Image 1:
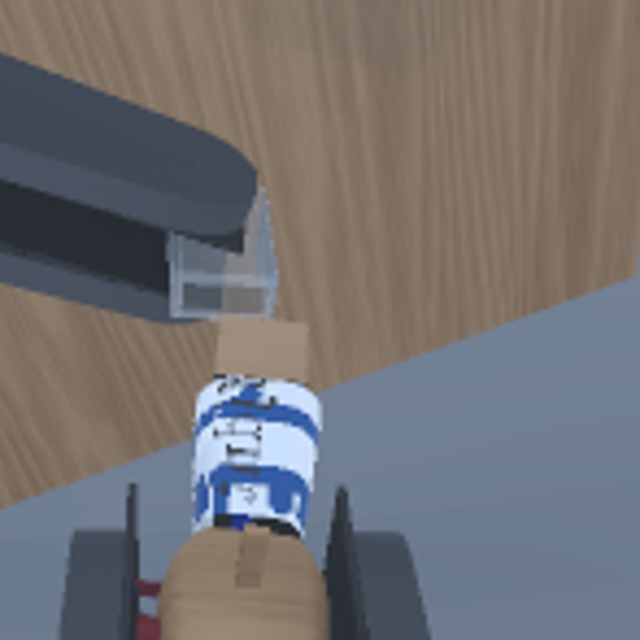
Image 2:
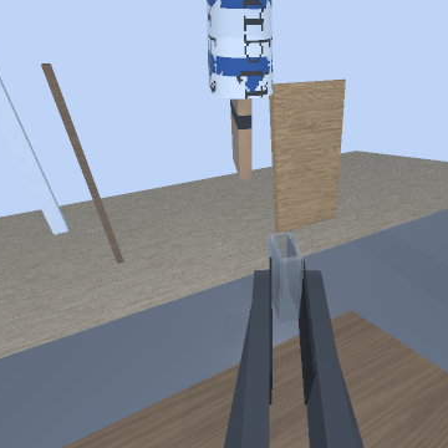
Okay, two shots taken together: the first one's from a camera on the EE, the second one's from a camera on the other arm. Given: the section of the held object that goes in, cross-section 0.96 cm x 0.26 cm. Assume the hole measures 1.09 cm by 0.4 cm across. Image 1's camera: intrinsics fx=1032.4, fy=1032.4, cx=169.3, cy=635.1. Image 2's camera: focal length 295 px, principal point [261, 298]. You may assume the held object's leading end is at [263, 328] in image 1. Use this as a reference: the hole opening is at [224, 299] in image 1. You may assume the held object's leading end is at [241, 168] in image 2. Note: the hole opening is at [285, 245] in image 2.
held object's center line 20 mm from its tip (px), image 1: [254, 454]
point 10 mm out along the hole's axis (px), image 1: [228, 345]
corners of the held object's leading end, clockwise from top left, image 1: [223, 314], [305, 323], [302, 342], [221, 333]
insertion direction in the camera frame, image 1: [-0.02, -0.78, 0.63]
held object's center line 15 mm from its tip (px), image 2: [240, 89]
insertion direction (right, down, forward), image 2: [0.04, 0.71, 0.70]
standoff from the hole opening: 21 mm
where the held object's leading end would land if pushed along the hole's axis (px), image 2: [248, 246]
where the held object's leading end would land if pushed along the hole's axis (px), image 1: [250, 229]
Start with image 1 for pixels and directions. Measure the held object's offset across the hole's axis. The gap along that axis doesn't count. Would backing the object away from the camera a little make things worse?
No
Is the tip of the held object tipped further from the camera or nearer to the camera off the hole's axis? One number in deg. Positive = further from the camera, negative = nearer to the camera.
-1.5
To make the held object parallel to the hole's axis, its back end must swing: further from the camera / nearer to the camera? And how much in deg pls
1.5° nearer
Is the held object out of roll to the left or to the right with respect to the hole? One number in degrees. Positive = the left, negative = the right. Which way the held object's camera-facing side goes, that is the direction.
0.6
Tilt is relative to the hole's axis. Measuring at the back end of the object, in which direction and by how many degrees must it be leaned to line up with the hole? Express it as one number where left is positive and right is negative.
-7.0°
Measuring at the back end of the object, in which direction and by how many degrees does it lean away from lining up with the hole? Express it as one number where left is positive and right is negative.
+7.0°
